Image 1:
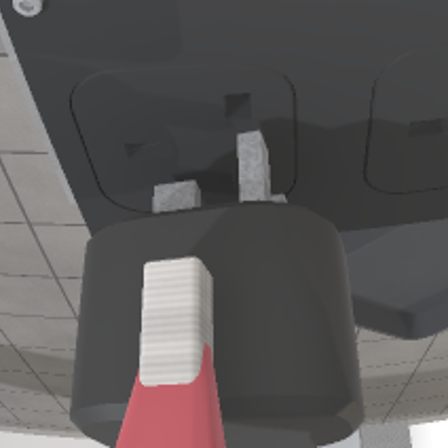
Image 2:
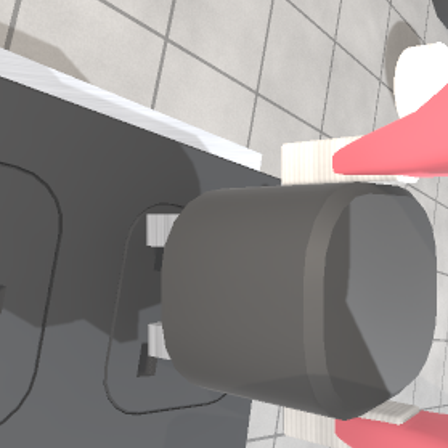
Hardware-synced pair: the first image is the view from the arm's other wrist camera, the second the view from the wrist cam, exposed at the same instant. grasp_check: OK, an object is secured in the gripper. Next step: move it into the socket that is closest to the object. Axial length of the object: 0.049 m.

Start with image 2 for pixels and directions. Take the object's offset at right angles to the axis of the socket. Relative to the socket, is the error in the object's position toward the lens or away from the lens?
Toward the lens
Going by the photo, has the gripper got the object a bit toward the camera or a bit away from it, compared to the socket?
A bit toward the camera, 4.6 mm.
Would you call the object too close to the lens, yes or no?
Yes
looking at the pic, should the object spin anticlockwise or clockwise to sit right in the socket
clockwise
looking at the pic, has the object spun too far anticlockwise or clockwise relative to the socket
anticlockwise
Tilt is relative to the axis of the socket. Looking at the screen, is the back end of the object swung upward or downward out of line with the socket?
upward
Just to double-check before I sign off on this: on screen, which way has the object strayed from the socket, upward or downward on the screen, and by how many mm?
Upward, 6.3 mm
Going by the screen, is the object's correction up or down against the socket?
The correction is down on the screen.
